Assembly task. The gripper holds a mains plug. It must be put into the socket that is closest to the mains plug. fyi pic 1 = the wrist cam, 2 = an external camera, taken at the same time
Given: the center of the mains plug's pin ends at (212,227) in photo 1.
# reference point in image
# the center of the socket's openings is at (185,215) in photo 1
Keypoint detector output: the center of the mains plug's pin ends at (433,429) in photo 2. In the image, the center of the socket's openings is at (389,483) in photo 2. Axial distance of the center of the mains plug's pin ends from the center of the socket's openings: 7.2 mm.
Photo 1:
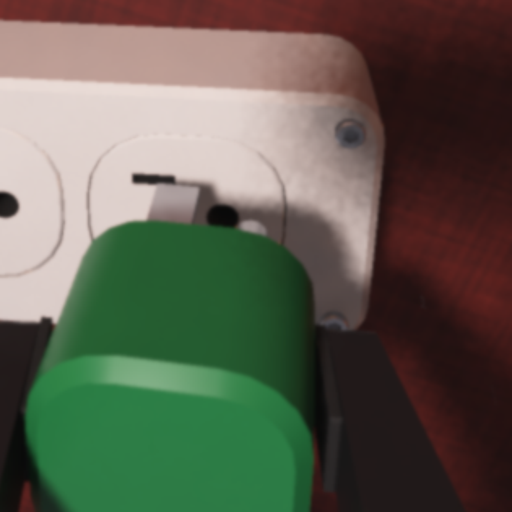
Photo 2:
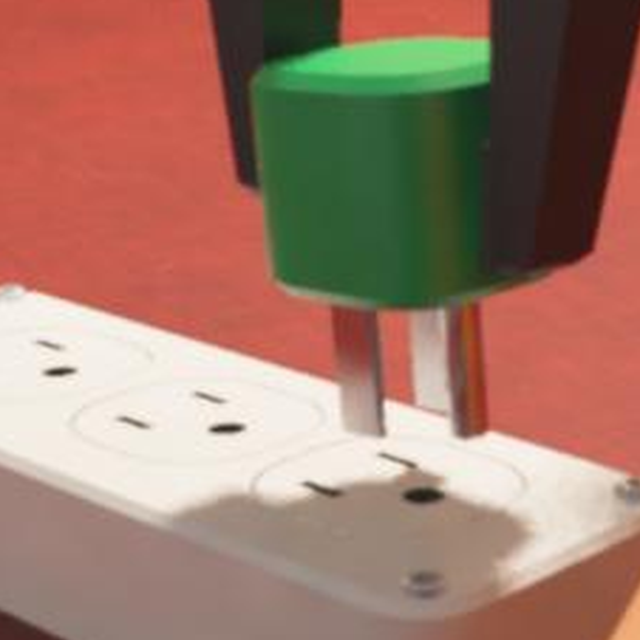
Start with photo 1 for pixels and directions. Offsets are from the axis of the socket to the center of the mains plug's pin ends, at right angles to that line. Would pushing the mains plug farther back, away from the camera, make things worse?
No

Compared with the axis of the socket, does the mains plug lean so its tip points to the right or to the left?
right

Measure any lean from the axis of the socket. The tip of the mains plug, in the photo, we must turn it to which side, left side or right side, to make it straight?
left

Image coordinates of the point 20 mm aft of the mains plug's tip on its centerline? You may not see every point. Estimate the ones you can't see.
(194,323)

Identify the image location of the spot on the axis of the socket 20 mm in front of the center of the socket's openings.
(175,304)

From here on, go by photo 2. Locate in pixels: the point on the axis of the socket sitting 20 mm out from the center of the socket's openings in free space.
(383,325)

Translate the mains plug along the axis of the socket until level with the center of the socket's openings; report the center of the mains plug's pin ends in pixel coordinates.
(434,484)

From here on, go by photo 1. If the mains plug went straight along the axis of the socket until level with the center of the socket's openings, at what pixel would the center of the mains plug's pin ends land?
(214,199)

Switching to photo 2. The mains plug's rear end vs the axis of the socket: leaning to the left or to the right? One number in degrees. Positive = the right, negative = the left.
-3

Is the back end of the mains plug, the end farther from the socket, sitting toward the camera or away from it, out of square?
Away from it
